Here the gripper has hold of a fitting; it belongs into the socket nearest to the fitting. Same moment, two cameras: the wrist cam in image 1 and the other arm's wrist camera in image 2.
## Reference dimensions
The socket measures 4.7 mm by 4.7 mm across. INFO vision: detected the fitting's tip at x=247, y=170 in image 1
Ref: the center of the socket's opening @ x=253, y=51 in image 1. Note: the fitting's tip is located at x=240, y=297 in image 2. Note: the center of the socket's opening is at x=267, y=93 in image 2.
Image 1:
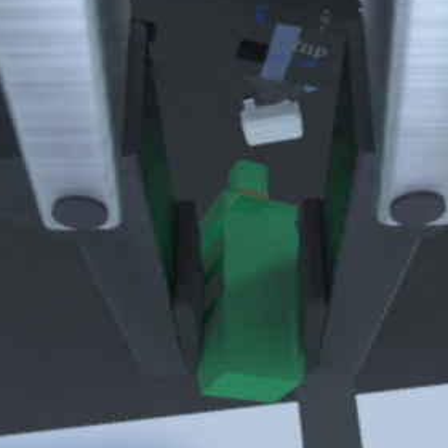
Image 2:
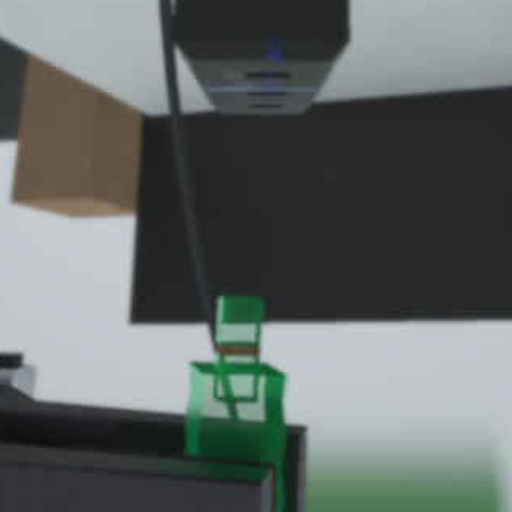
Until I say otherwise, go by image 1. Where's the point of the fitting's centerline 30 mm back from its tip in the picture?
x=250, y=372

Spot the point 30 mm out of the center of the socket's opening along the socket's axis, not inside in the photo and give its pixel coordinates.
x=239, y=225

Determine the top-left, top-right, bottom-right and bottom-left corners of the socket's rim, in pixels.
x=240, y=38, x=271, y=44, x=265, y=64, x=235, y=59

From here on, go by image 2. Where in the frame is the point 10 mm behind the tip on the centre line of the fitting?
x=235, y=398

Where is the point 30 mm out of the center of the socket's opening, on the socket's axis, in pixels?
x=265, y=368

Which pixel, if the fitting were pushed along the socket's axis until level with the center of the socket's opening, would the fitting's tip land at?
x=243, y=93

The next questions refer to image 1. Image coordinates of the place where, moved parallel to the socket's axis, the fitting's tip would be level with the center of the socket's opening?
x=257, y=39

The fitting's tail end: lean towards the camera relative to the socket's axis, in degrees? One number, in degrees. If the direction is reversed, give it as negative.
2

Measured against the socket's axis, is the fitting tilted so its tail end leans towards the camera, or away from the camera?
towards

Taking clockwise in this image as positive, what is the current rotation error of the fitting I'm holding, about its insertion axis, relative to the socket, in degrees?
+12°

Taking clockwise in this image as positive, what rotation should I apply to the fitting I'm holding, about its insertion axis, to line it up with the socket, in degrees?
-12°

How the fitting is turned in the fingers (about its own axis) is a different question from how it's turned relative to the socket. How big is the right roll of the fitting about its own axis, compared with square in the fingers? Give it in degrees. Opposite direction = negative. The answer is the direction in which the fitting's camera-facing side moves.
23

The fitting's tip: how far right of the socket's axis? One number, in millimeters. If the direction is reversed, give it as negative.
0.5

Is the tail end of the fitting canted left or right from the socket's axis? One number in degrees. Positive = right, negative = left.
4

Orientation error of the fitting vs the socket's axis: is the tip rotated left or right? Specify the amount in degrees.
left, 4 degrees

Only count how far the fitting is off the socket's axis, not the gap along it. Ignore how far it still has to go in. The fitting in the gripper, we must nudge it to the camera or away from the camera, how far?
Away from the camera, 2.8 mm.

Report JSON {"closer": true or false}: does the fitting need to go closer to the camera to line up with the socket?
{"closer": false}
